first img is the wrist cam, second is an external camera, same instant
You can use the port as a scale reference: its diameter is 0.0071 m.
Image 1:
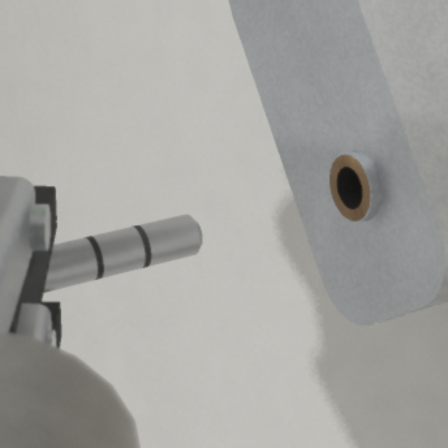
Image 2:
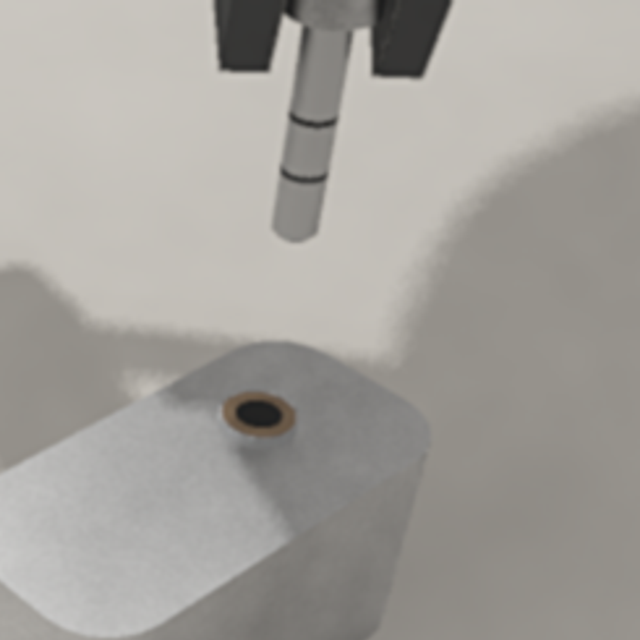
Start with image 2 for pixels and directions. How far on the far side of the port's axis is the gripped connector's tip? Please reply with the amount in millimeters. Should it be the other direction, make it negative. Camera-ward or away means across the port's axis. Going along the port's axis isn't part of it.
1.2
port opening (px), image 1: (349, 188)
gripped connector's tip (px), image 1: (195, 233)
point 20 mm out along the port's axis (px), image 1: (243, 213)
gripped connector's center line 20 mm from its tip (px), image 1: (72, 262)
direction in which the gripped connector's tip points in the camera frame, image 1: [0.89, -0.22, 0.41]
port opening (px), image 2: (259, 414)
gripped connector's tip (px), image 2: (293, 234)
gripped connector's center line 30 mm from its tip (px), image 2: (331, 8)
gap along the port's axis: 29.0 mm
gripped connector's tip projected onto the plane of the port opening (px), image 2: (264, 410)
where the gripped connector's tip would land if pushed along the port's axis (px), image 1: (352, 195)
